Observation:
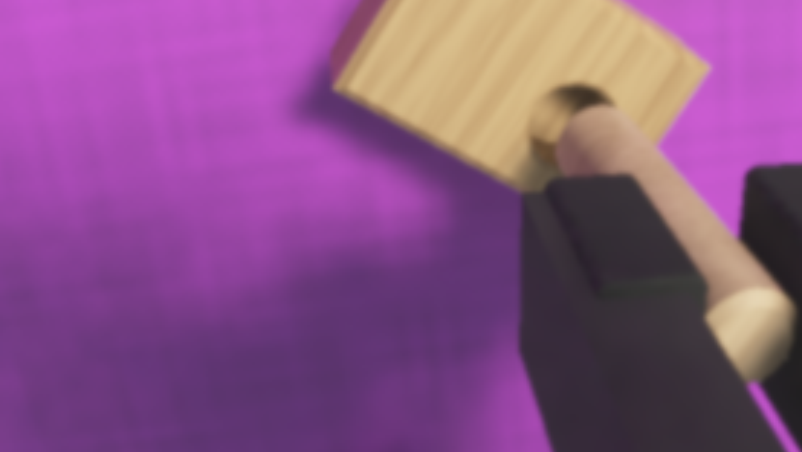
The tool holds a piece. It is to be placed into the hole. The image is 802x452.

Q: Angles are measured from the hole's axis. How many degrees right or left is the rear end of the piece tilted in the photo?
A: 4.2° right.

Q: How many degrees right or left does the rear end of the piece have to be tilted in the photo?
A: 4.2° left.

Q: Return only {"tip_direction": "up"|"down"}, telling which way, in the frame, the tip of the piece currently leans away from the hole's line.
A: {"tip_direction": "up"}

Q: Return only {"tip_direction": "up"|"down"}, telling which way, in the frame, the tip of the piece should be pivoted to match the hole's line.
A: {"tip_direction": "down"}

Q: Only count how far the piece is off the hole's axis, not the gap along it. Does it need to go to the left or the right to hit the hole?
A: left
